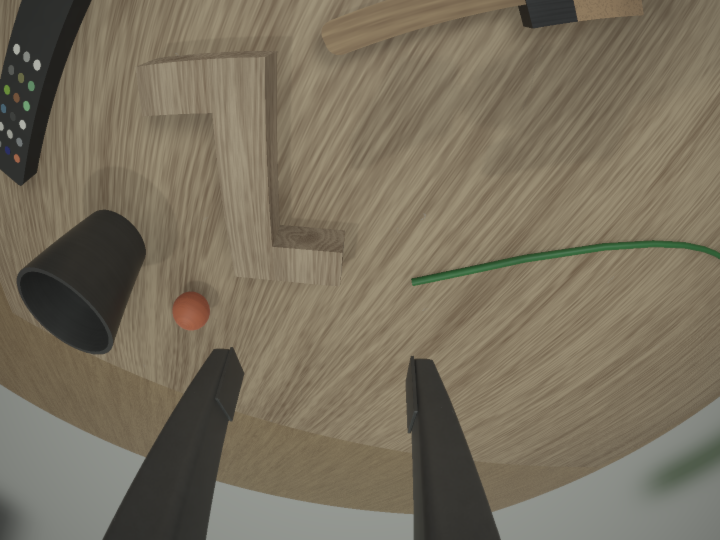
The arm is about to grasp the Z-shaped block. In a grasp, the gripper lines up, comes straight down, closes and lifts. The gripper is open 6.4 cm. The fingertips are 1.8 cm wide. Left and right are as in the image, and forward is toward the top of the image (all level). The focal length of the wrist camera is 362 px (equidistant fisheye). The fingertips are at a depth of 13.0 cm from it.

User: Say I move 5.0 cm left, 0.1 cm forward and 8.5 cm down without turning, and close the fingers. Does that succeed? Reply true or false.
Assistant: false

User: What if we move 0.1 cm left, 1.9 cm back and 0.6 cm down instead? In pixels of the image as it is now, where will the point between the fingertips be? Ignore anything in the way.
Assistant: (324, 377)

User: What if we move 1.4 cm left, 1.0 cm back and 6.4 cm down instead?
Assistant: (308, 270)
